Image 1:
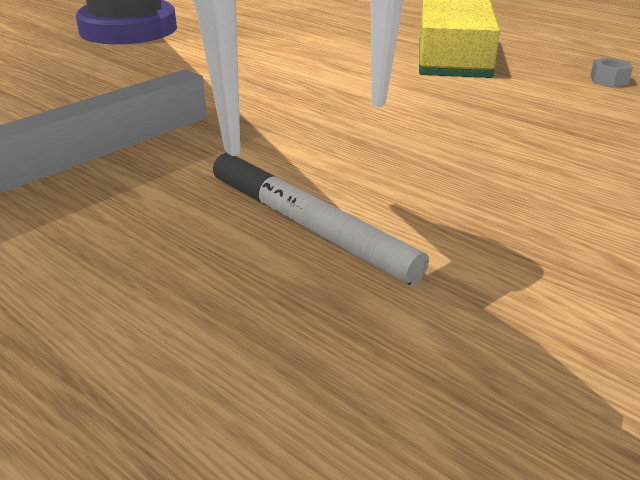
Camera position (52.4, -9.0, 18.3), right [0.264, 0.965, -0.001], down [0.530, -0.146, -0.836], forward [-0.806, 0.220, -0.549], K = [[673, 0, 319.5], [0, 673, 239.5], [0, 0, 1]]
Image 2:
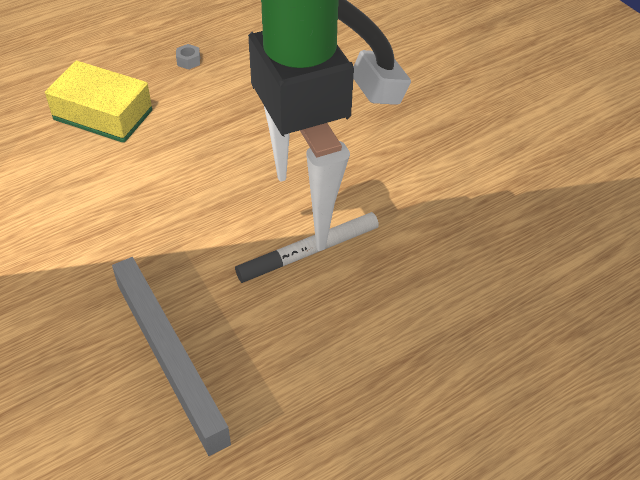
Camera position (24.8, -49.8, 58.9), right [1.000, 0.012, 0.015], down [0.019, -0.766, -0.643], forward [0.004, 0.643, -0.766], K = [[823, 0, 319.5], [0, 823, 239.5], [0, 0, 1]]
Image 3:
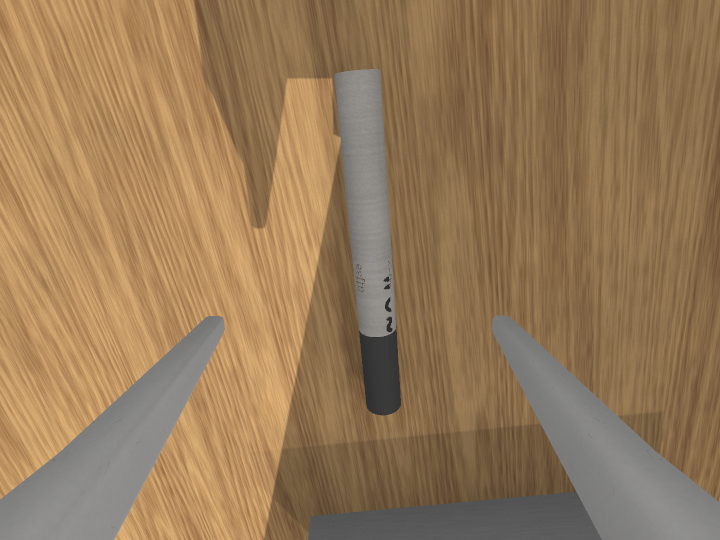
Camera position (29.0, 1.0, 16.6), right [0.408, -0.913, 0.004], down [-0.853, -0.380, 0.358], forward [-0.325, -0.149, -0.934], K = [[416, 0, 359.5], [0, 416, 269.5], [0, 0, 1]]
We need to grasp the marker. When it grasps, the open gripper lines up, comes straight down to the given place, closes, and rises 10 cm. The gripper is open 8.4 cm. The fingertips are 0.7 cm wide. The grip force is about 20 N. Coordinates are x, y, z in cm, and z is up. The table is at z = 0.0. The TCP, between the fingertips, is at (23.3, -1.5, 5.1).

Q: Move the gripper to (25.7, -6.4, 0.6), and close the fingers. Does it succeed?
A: No.

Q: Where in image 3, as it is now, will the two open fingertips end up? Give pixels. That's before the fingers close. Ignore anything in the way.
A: (388, 268) and (591, 268)

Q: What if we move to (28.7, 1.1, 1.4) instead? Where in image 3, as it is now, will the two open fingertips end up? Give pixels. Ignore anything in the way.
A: (231, 119) and (474, 119)
